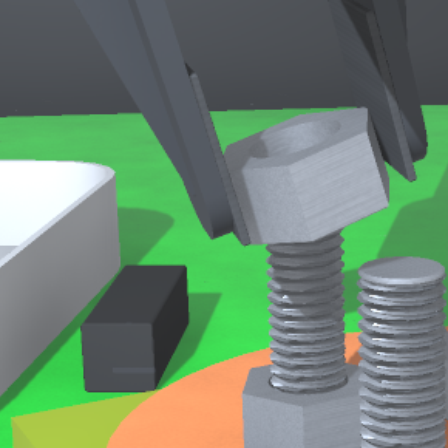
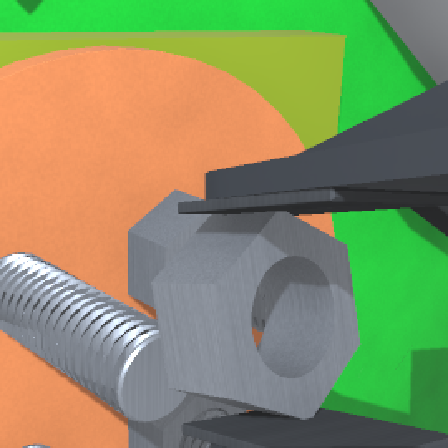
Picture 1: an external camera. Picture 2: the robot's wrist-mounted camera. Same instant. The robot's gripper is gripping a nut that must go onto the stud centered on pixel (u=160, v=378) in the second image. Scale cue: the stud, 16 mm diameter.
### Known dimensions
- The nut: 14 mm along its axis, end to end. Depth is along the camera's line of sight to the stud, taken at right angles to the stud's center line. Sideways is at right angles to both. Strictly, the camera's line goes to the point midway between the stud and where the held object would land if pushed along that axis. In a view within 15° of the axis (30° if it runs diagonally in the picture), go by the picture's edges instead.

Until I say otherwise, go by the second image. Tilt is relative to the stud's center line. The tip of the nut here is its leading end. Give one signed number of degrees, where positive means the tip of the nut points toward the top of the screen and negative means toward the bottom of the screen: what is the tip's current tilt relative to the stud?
-14.1

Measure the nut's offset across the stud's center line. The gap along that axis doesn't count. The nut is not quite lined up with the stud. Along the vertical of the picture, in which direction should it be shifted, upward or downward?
Downward

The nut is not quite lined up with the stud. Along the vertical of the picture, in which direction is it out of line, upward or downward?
Upward

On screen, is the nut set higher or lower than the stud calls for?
higher

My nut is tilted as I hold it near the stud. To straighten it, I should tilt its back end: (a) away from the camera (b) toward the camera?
a

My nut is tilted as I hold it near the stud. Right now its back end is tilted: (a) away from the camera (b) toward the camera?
b
